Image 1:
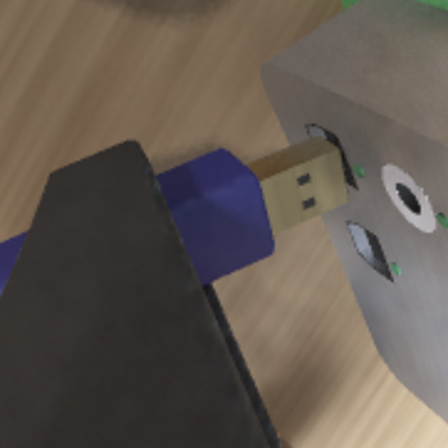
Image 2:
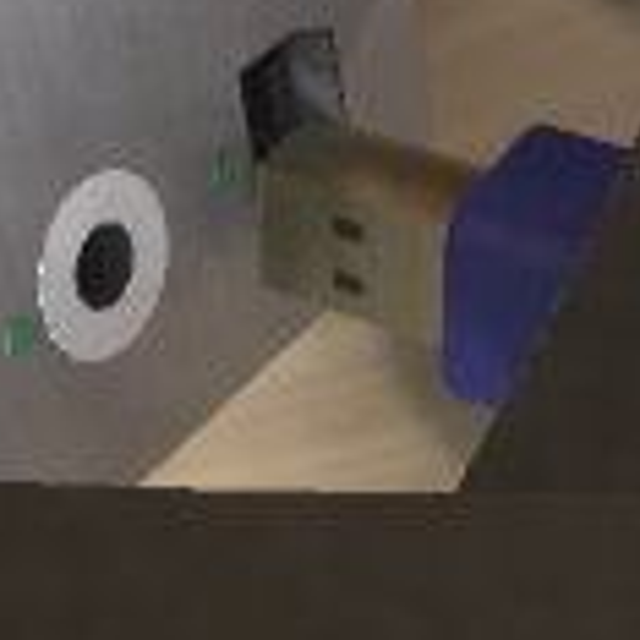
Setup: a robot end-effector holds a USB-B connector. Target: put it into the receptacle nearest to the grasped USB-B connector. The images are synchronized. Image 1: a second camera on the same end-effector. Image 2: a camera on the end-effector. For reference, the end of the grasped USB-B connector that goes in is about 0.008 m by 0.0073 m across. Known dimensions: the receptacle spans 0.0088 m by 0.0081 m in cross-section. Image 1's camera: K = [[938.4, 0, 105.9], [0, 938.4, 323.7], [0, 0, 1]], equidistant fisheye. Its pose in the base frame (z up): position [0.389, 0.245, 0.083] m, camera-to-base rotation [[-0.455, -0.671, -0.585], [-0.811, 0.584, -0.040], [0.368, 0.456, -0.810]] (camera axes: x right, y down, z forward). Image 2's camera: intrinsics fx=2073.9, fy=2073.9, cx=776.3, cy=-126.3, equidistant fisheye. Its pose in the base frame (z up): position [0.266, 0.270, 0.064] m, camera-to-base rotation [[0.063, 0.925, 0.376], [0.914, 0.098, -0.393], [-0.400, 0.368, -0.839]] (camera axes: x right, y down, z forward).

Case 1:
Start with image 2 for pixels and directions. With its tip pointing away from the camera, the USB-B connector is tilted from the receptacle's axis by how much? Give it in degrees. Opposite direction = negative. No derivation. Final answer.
-10
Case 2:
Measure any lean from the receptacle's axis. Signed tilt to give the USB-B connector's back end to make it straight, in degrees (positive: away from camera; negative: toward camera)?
-10°
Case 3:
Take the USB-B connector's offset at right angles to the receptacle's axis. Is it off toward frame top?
No
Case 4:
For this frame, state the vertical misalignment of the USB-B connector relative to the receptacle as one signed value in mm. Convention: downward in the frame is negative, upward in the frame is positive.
-4 mm
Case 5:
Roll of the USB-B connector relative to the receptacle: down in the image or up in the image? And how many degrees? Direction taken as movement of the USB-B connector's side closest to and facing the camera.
0°
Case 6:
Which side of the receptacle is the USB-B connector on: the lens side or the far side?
the lens side
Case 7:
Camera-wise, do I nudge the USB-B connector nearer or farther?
farther
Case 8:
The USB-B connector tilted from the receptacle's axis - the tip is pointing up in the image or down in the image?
up
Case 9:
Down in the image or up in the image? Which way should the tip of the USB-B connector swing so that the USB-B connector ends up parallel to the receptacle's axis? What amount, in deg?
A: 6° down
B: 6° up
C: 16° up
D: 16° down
A
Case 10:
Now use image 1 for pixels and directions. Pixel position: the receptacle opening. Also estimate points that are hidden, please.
(330, 153)
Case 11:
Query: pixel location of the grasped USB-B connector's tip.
(331, 164)
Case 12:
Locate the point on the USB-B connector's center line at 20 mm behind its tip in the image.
(193, 223)
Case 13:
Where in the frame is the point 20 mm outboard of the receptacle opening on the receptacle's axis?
(213, 237)
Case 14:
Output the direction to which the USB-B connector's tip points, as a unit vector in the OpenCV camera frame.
[0.91, -0.41, 0.08]
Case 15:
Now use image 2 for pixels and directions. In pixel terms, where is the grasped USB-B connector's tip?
(290, 190)
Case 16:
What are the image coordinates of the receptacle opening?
(296, 112)
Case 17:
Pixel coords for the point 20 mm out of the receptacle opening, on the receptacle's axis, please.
(607, 171)
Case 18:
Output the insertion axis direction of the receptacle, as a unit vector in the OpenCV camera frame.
[-0.91, -0.10, 0.39]
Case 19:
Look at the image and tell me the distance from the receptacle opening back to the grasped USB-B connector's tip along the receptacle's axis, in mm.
3 mm
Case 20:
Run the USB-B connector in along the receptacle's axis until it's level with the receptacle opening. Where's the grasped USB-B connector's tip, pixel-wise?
(252, 182)
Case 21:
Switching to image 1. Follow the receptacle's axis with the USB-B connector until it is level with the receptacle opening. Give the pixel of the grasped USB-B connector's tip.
(346, 153)
